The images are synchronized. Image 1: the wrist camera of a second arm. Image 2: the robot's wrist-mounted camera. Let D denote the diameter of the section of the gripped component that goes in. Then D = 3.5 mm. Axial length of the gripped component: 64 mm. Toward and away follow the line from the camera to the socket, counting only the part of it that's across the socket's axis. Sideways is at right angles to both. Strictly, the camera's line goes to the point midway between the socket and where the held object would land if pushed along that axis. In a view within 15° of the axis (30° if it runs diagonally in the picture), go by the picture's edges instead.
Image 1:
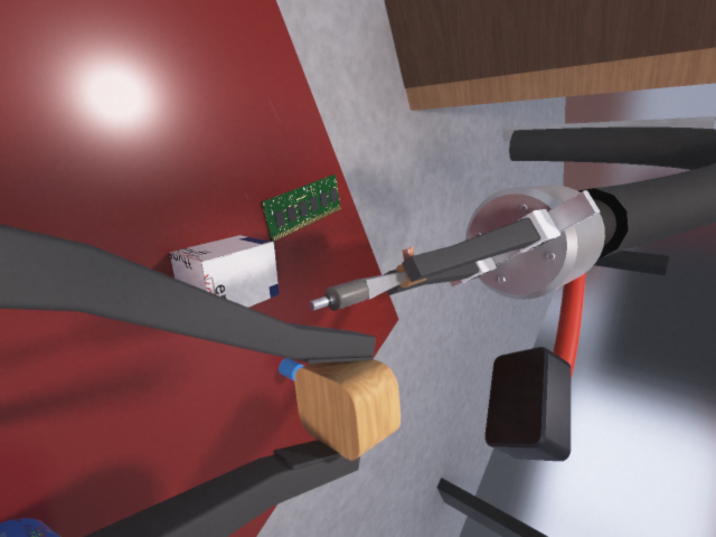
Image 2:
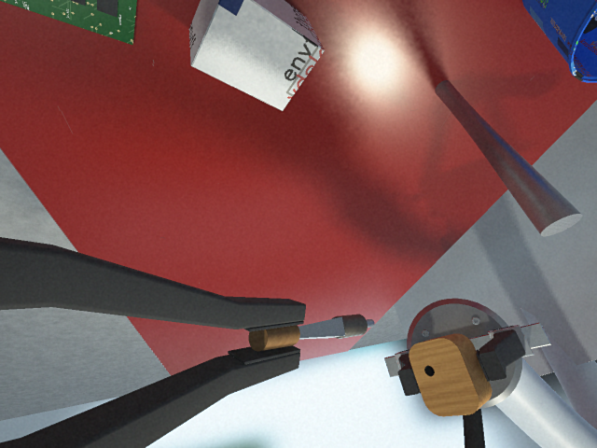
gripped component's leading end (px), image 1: (311, 305)
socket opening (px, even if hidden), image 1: (358, 375)
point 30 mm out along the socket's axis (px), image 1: (418, 344)
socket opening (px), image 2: (429, 370)
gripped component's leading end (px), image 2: (371, 323)
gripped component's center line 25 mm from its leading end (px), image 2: (336, 327)
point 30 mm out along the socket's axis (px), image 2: (390, 388)
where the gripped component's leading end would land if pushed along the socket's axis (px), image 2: (373, 322)
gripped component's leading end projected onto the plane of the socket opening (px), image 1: (307, 307)
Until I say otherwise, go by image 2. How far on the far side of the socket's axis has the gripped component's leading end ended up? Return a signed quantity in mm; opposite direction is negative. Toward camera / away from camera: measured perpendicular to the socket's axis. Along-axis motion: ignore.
17
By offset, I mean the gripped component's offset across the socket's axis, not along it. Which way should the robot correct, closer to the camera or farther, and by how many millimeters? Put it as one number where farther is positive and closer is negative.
-17 mm
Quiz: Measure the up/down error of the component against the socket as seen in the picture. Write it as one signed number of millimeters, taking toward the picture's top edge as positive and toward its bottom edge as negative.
+24 mm
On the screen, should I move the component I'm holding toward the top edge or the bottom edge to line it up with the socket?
bottom
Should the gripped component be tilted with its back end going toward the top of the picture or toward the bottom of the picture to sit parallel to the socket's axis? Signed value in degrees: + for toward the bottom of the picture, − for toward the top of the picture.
1
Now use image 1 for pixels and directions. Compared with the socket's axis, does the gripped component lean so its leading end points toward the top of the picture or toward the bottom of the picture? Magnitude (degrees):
1° down
